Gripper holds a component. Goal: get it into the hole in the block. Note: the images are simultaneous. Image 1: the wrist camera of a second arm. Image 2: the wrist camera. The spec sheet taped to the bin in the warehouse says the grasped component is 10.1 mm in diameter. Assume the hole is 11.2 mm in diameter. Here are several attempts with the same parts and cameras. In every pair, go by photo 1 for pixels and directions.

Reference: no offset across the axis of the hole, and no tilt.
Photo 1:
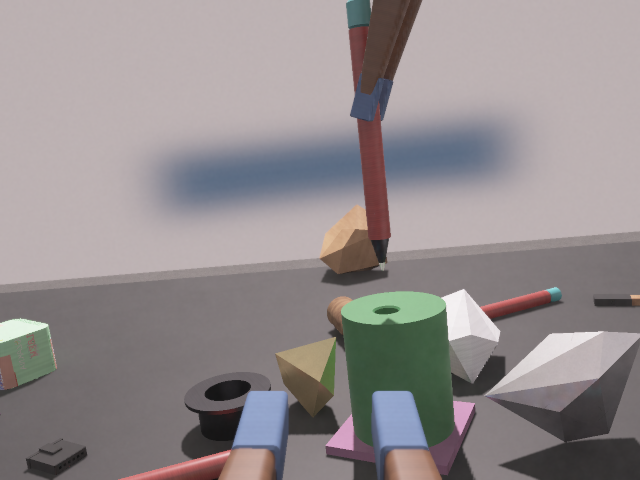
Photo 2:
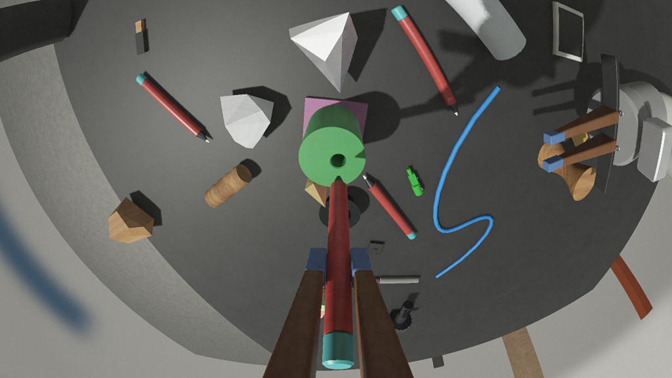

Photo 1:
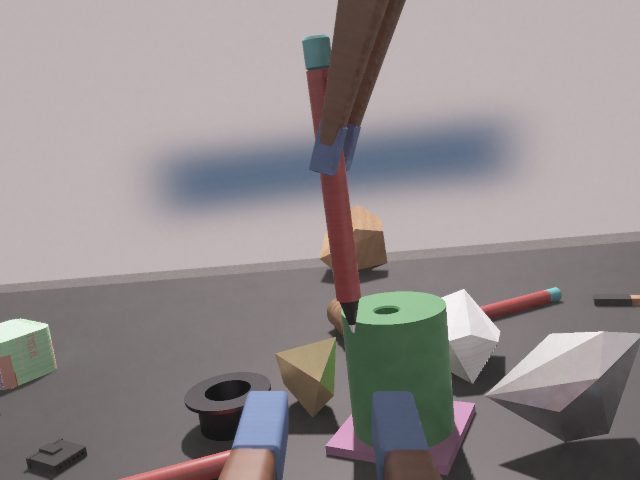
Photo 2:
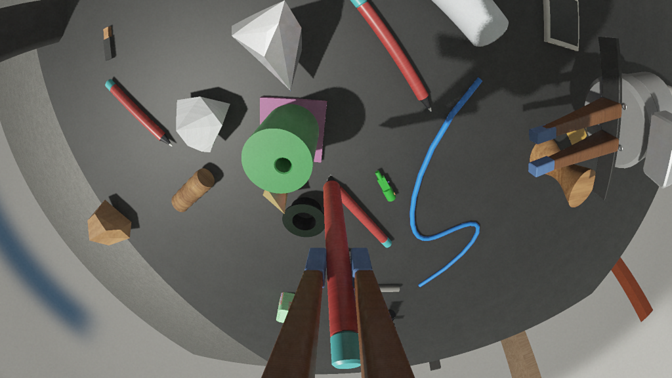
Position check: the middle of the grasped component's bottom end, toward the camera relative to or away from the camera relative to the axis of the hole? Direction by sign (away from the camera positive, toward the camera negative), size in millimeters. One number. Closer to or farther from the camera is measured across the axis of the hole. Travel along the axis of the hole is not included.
-27.6
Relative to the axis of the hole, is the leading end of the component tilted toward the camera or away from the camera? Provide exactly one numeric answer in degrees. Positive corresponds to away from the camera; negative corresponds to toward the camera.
+4
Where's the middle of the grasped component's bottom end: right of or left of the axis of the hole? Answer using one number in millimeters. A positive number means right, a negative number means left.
-15.1
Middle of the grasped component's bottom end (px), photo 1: [353, 332]
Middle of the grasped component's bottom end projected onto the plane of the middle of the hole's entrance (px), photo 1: [353, 333]
